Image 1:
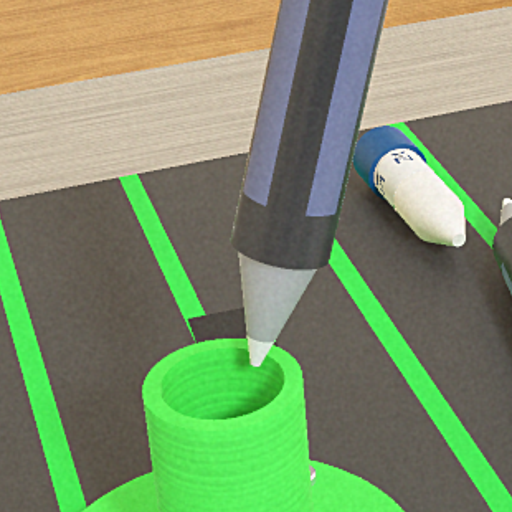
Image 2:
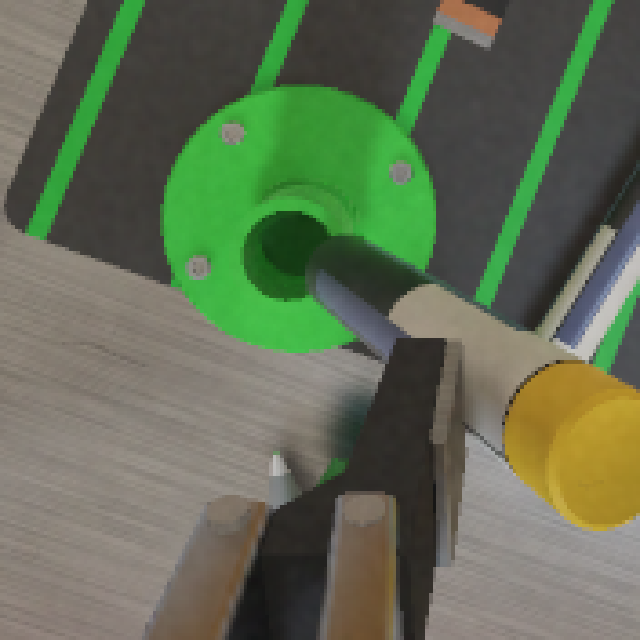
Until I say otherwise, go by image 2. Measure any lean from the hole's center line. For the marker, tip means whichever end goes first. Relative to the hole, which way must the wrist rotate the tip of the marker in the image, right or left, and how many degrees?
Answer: Right, 18 degrees
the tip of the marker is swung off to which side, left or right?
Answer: left
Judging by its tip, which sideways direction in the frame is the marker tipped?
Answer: Left
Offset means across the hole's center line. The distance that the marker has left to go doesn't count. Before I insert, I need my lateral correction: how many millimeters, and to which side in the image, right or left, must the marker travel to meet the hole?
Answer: 7.6 mm, left
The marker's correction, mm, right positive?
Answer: -7.6 mm
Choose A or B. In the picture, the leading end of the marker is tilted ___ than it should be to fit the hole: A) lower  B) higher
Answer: B
